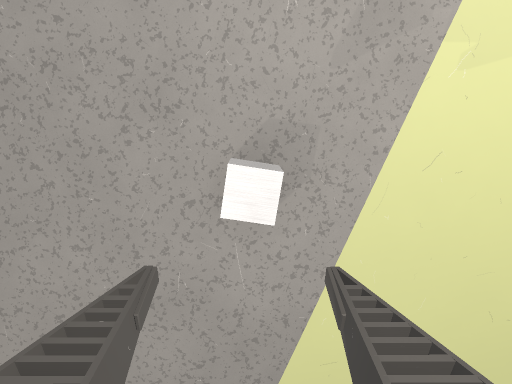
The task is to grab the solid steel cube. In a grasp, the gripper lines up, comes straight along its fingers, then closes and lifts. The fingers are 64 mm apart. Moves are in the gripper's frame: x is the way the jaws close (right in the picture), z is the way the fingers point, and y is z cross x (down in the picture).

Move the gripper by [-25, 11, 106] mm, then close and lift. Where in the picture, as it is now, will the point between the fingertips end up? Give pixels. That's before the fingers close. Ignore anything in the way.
[208, 183]

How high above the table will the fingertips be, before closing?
6 mm

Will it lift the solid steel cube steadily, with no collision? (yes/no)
no

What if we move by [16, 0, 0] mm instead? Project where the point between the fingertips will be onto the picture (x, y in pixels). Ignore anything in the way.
[284, 273]

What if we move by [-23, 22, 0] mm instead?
[187, 315]

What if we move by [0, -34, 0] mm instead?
[242, 193]
